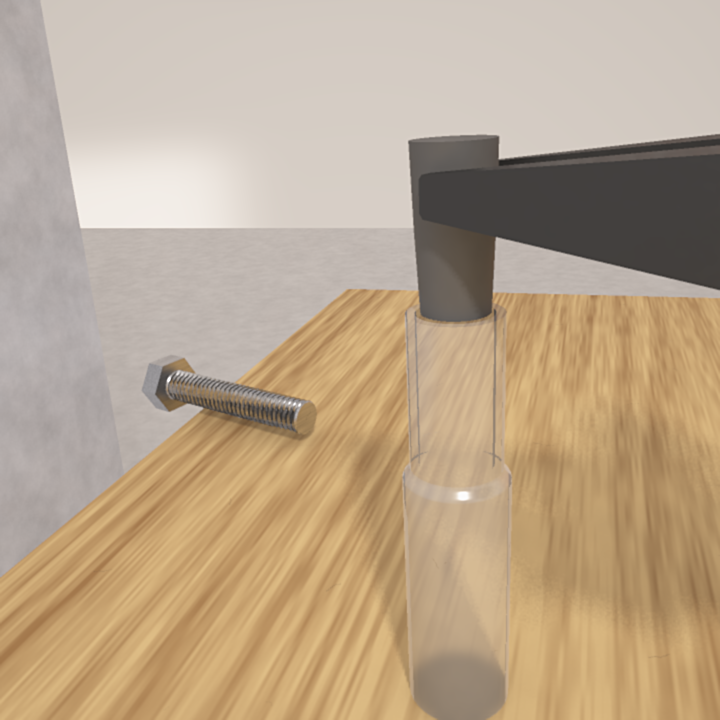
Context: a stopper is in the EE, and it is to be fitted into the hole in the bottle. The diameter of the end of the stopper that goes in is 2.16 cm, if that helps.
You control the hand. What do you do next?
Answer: It's lined up and straight, so guide it straight in.
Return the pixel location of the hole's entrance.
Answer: (455, 312)
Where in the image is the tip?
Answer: (455, 311)
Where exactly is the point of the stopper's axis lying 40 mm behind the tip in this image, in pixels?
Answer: (453, 160)
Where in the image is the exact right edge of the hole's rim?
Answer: (496, 311)
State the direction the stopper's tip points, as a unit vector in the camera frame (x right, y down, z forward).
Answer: [0.06, 0.94, 0.34]
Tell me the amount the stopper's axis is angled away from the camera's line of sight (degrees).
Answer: 73.8°
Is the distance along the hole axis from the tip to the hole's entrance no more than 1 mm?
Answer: yes
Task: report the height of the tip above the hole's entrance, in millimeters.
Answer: 0 mm
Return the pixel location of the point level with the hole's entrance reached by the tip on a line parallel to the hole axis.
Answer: (455, 312)
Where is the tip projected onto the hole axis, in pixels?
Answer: (455, 311)
